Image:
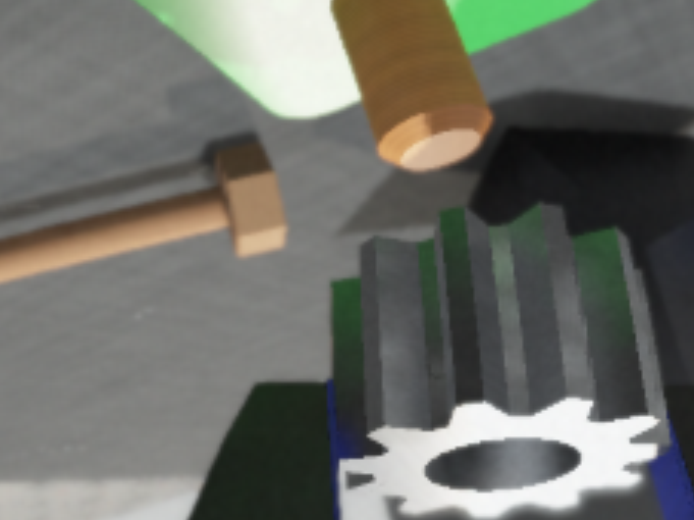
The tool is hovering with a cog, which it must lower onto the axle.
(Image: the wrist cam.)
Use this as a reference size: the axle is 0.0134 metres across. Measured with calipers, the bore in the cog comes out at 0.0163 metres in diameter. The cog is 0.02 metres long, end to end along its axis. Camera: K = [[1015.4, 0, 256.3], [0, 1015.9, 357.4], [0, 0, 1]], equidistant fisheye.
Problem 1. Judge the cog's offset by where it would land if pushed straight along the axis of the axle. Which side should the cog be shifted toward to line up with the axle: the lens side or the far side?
the lens side
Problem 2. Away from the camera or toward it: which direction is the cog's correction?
Toward the camera.
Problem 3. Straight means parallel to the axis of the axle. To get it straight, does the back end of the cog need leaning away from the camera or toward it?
Away from the camera
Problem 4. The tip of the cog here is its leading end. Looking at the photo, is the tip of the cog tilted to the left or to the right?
To the right.
